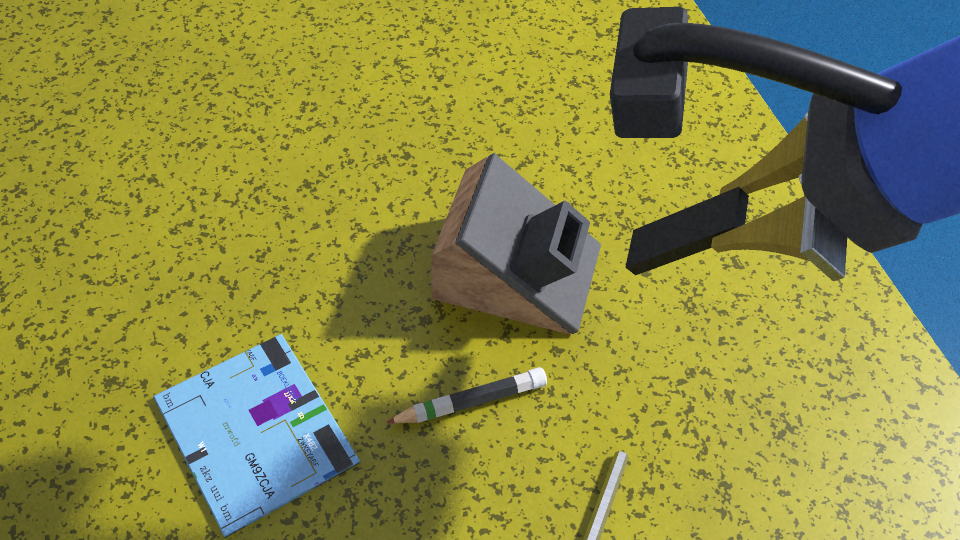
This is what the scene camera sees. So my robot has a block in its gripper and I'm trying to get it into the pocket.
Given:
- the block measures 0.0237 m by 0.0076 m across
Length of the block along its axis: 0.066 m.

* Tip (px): (633, 252)
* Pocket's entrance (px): (570, 236)
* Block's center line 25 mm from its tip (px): (672, 237)
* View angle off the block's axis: 52°
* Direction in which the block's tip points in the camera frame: [-0.63, 0.28, 0.73]
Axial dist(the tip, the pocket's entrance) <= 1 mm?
No
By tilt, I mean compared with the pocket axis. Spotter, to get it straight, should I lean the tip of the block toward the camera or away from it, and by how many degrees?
Toward the camera, 2°
